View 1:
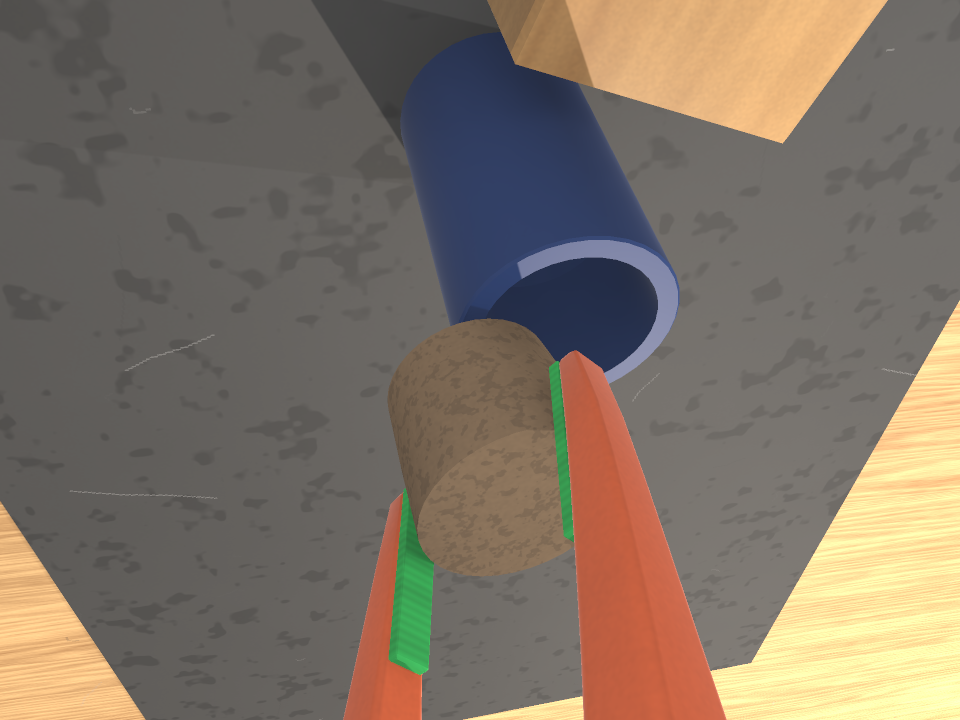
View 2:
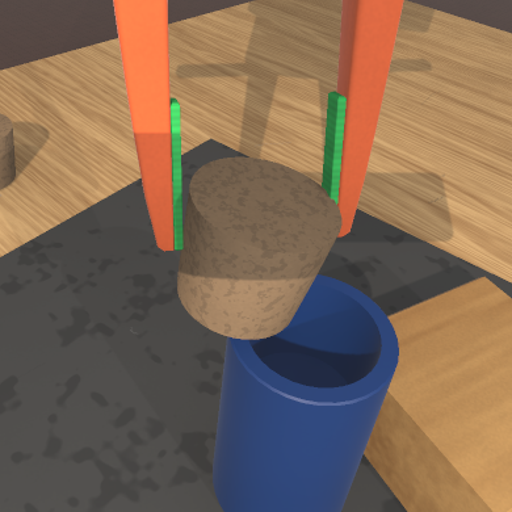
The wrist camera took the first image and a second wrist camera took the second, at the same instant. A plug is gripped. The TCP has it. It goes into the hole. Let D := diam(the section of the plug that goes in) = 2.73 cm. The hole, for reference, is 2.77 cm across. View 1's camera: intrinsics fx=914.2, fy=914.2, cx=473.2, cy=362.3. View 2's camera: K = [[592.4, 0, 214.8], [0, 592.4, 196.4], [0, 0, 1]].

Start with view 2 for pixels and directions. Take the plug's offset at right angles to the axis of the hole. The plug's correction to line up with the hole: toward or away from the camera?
Toward
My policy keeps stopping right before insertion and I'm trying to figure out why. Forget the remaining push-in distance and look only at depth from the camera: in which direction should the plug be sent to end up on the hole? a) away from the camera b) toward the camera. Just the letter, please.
b
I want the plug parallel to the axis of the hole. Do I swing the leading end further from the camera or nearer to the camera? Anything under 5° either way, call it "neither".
neither
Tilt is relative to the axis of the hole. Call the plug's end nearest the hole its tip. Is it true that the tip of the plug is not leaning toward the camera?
No
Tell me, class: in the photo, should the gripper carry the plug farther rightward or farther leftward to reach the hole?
It should carry it farther rightward.
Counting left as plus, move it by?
-16.8 mm
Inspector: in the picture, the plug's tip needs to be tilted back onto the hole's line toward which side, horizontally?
Right
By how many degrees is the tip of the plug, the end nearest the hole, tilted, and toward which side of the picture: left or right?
8.2° to the left
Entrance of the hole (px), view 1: (569, 327)
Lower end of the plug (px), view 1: (469, 385)
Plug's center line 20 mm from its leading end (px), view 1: (513, 483)
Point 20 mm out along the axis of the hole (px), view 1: (608, 430)
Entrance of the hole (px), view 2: (313, 330)
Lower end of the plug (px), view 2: (236, 291)
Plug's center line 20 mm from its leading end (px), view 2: (260, 217)
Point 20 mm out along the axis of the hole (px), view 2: (330, 258)
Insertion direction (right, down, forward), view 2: [-0.06, 0.80, 0.59]
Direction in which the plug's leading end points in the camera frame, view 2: [-0.21, 0.80, 0.57]
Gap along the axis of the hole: 4.0 mm
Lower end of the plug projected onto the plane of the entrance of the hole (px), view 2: (235, 305)
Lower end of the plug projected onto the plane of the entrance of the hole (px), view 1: (464, 366)
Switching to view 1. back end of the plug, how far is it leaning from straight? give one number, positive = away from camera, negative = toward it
-4.5°
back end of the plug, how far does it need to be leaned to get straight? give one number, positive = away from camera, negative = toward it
+4.5°
